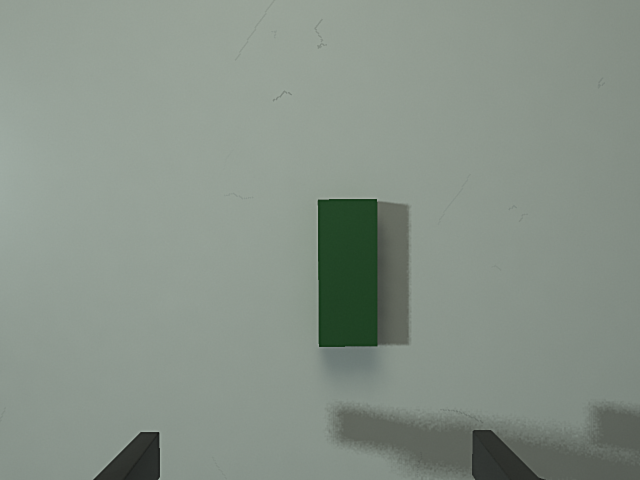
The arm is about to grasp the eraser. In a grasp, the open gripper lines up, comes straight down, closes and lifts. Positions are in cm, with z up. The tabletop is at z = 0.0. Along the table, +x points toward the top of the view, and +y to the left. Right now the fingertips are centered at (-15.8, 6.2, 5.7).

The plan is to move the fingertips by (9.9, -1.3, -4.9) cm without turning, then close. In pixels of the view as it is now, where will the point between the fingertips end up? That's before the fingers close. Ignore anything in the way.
(347, 166)

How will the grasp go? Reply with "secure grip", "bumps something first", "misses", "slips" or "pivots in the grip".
misses

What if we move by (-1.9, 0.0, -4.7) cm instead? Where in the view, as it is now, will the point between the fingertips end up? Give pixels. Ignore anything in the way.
(316, 449)

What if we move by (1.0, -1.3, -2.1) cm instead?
(351, 401)

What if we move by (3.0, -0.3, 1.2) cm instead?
(327, 372)
